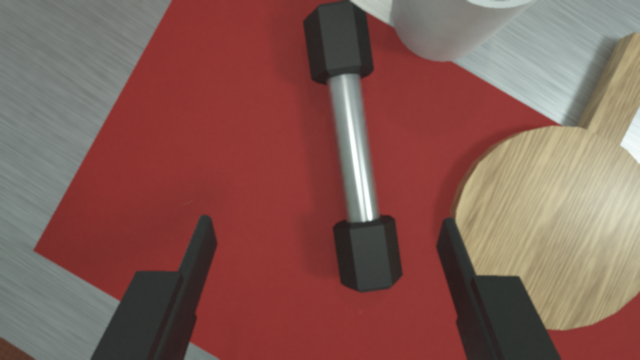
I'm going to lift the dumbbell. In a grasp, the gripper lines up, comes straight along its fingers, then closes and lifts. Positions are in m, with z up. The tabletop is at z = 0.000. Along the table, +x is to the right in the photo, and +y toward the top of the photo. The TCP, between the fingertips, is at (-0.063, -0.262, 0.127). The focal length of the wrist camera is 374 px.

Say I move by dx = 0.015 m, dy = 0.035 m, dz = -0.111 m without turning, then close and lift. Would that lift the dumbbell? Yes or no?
Yes

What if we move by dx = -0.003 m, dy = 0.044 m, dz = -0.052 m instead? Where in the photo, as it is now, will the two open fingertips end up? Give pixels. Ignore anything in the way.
(237, 137) and (407, 138)

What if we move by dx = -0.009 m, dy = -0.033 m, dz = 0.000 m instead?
(196, 305) and (417, 309)
